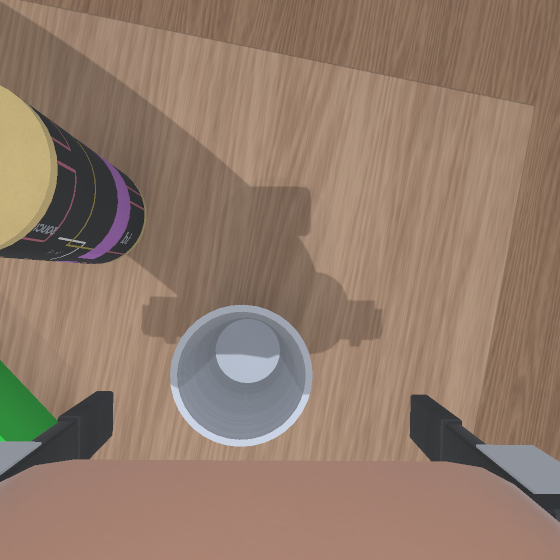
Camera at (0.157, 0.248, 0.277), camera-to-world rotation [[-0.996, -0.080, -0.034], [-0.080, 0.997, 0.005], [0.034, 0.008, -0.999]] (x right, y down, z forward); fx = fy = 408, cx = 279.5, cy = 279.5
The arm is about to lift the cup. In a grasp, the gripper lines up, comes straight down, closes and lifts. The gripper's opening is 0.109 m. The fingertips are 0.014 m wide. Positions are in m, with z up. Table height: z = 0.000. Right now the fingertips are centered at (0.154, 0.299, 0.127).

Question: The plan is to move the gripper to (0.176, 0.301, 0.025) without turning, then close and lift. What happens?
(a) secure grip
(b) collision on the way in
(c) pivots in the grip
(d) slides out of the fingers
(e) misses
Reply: a
